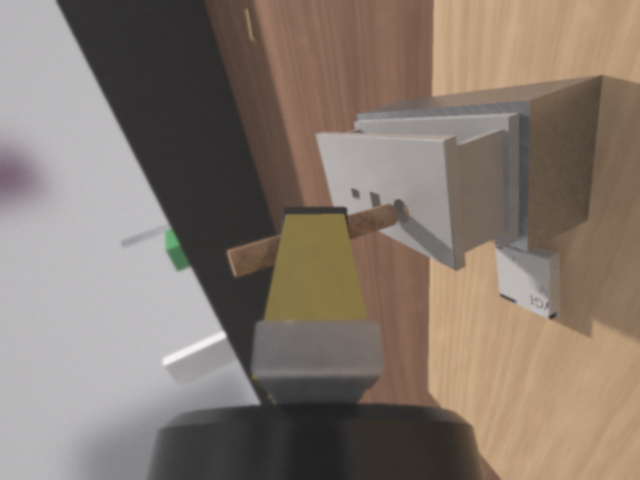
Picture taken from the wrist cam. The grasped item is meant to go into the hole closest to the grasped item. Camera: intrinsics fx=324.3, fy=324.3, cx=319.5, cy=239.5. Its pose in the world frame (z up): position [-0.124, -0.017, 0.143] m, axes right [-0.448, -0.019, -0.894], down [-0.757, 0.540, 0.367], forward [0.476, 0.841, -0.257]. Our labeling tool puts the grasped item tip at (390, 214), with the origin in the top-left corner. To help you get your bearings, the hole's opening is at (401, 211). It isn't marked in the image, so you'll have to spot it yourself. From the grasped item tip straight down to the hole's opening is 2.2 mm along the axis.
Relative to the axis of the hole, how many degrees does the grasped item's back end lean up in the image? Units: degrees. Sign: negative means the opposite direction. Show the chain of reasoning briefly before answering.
Leading end at (390, 214)
50 mm back along its center line: (264, 253)
If it were straight, that would be at (266, 265)
The difference has a component of 11.6 px up in the image
At about 3.03 px/mm, that's 11.6 / 3.03 = 3.8 mm
Its back end leans asin(3.8 / 50) = 4° that way, so its leading end points down in the image
So: 4

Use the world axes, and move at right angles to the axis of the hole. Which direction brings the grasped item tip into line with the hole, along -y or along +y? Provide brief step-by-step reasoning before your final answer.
Move down in the image ≈ 0.4 mm, along [-0.88, 0.48, 0.00]
Move farther from the camera ≈ -4.5 mm, along [0.48, 0.88, 0.00]
y: 0.4 × 0.48 + -4.5 × 0.88 = -3.8 mm
So: -y

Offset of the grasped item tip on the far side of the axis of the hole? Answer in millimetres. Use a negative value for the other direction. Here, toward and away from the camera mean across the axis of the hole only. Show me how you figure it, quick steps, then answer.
Leading end at (390, 214), hole at (401, 211)
Gap along the axis ≈ 2.2 mm
Pushed straight in, it lands at (395, 212)
Its miss has a component of 6.1 px farther from the camera
Scale that way ≈ 1.35 px/mm
Offset = 6.1 / 1.35 = 4.5 mm
So: 4.5

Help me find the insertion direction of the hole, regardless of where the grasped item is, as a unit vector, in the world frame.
[0.00, 0.00, -1.00]

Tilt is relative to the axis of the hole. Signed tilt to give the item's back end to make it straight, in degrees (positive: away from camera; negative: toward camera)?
+6°
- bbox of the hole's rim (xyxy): [393, 198, 409, 223]
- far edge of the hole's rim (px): (395, 213)
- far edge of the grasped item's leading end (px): (384, 216)
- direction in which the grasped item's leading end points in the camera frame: [0.89, -0.28, 0.36]
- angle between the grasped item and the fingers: 65 degrees
